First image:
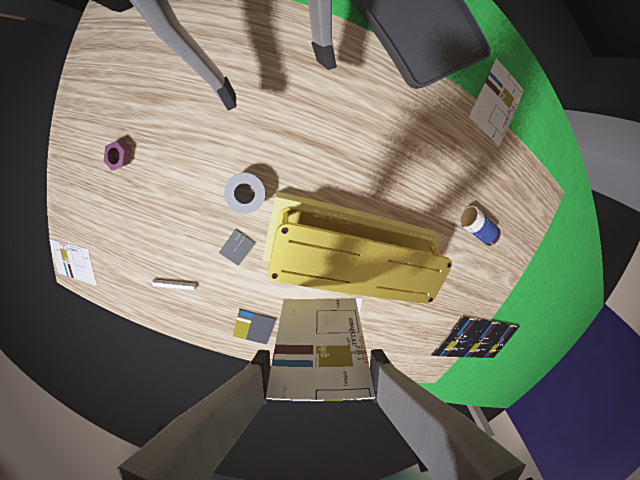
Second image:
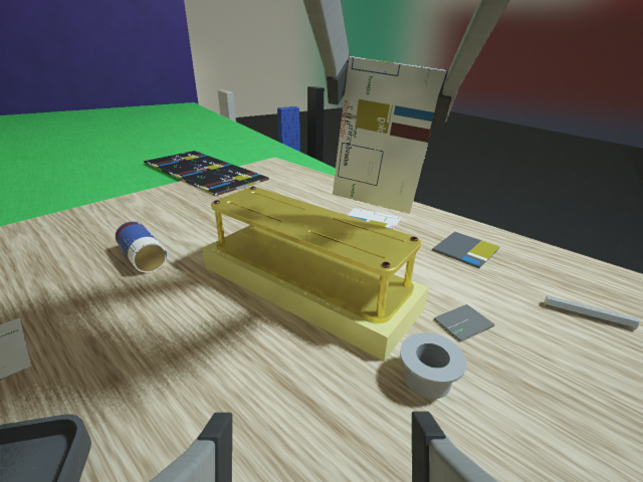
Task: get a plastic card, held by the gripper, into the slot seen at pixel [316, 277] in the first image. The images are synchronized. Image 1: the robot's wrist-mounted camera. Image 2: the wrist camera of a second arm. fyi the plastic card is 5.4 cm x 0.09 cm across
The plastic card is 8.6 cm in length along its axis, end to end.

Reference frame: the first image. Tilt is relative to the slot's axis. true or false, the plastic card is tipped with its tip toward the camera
false
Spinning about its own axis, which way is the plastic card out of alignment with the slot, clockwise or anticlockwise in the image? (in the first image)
It's out anticlockwise.
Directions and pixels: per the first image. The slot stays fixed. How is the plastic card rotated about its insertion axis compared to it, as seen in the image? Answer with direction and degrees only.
counterclockwise 15 degrees
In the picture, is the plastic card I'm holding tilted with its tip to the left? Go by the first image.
No
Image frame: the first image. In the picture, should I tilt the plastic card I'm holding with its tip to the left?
Yes
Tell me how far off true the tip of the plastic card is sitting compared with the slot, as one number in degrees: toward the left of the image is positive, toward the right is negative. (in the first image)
-5°
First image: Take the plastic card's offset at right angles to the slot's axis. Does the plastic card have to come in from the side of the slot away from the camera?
Yes
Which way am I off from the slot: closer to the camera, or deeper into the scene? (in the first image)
Deeper into the scene.
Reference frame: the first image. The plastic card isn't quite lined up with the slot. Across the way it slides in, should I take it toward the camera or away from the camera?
toward
